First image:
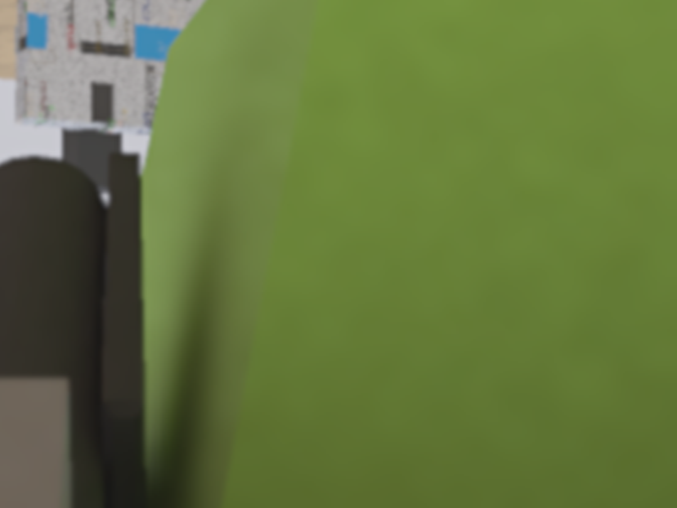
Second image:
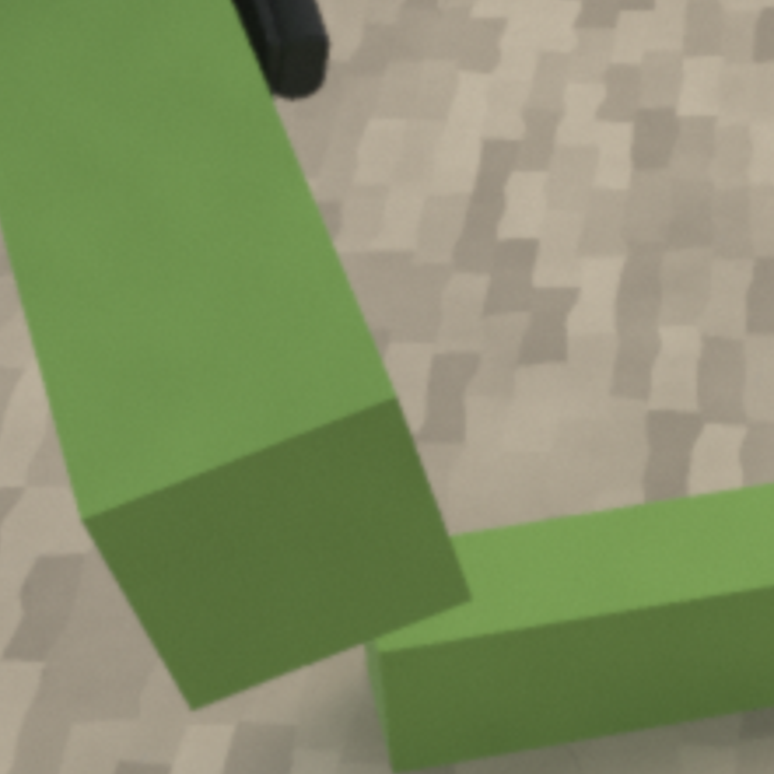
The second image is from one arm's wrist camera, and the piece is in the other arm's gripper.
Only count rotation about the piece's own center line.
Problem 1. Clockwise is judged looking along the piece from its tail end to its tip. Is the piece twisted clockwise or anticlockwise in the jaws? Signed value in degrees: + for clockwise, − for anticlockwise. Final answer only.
+13
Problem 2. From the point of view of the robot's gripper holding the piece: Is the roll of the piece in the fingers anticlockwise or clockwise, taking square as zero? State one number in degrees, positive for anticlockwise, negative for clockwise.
-13
